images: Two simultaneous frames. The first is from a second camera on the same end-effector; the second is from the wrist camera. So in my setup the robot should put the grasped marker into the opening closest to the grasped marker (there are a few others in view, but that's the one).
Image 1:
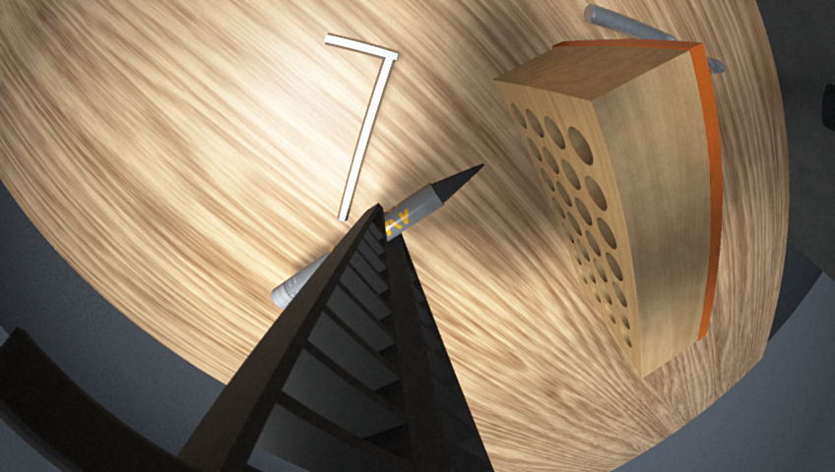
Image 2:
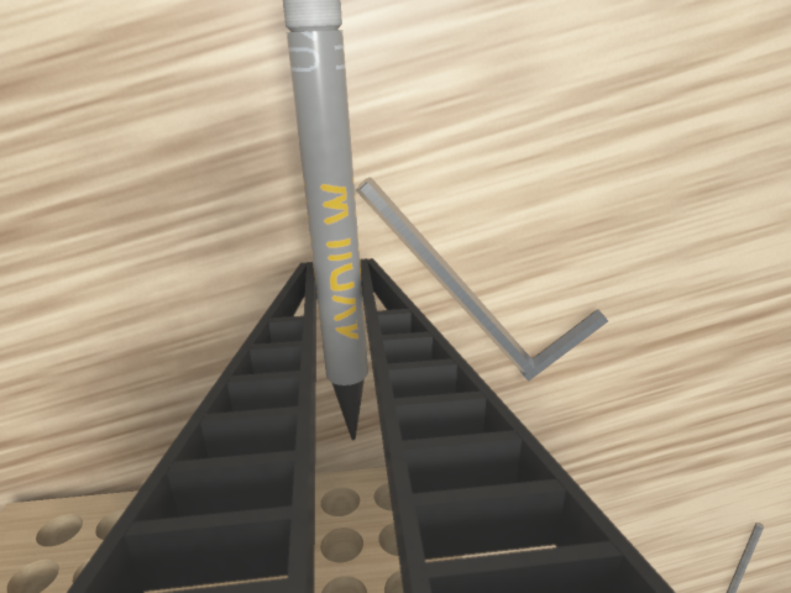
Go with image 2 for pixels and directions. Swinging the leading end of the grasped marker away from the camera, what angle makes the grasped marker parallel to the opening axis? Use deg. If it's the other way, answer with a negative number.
-2
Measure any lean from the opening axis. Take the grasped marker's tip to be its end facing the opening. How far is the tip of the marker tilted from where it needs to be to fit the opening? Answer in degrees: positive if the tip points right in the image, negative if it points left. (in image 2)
+2°
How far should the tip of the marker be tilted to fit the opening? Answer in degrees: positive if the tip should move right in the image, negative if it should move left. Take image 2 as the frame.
-2°
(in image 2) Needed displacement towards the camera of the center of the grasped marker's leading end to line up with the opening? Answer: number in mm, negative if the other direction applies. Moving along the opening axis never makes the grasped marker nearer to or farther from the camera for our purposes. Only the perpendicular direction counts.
1
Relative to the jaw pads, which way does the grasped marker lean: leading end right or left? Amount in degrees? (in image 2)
2 degrees right
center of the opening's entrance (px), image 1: (534, 149)
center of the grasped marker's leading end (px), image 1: (483, 164)
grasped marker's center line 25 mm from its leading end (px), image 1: (433, 196)
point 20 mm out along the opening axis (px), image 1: (494, 172)
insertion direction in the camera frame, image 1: [0.85, -0.48, -0.21]
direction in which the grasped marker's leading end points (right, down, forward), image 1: [0.83, -0.52, -0.19]
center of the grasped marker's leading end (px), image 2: (353, 439)
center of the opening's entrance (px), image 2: (340, 501)
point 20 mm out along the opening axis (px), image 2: (336, 448)
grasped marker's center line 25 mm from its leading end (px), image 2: (346, 366)
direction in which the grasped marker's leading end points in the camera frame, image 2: [0.04, 0.89, 0.45]
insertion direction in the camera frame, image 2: [0.02, 0.91, 0.41]
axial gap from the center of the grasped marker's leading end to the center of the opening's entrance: 22 mm
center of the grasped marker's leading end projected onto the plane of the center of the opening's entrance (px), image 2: (357, 498)
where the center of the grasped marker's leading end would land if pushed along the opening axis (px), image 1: (529, 138)
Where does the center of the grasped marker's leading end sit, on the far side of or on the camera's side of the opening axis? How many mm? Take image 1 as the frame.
2 mm to the camera's side
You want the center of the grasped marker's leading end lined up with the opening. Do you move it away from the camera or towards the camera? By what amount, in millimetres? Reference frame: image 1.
2 mm away
